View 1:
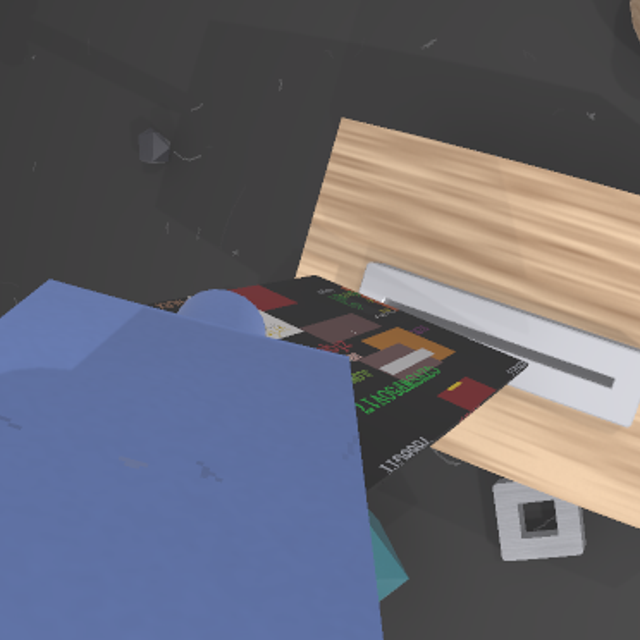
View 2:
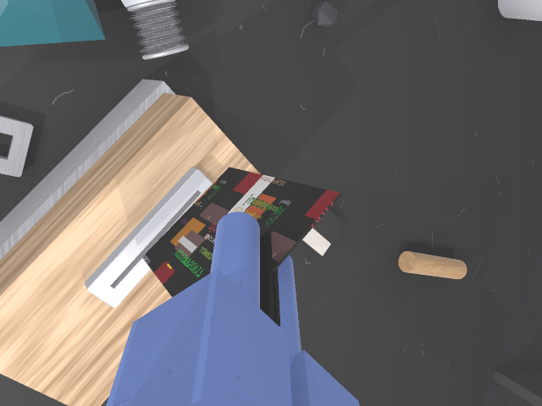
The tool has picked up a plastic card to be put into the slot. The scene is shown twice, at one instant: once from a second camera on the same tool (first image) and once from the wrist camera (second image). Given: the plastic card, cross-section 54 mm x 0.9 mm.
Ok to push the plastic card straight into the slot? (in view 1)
Not yet. Swing the plastic card's back end 5.5 deg up in the image and 4.7 deg toward the camera, pivoting on its tip. Twist it 2.3 deg counterclockwise, as seen from its back end. Move the plastic card 8.4 mm down in the image and 15.1 mm toward the camera. Then slide it straight in.
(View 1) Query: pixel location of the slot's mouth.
[493, 342]
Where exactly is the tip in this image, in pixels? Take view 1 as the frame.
[416, 318]
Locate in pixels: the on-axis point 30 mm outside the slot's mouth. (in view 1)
[454, 354]
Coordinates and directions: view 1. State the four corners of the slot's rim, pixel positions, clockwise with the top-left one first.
[385, 298], [613, 378], [610, 388], [382, 307]
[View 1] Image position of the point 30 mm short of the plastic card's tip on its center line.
[351, 342]
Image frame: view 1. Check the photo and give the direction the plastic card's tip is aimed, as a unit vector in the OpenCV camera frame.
[0.52, -0.04, 0.85]
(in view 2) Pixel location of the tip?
[187, 211]
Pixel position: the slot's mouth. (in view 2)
[157, 238]
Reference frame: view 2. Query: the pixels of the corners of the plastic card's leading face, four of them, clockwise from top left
[226, 169], [228, 170], [145, 255], [144, 254]
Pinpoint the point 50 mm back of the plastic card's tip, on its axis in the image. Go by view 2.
[229, 236]
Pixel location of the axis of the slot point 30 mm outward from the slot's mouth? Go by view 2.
[180, 263]
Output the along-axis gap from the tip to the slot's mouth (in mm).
4.6 mm
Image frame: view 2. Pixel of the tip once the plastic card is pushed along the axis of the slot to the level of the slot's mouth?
[183, 208]
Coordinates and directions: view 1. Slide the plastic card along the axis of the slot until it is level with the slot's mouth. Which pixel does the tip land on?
[423, 317]
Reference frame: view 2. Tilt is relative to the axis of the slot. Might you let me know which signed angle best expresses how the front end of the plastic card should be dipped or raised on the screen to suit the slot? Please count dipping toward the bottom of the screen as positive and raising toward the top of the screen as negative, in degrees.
-6.2°
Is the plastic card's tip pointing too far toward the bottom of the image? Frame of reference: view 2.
Yes
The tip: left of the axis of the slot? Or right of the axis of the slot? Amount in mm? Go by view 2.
right, 12.8 mm
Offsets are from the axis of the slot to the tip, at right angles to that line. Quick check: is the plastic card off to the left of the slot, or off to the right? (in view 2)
It's off to the right.
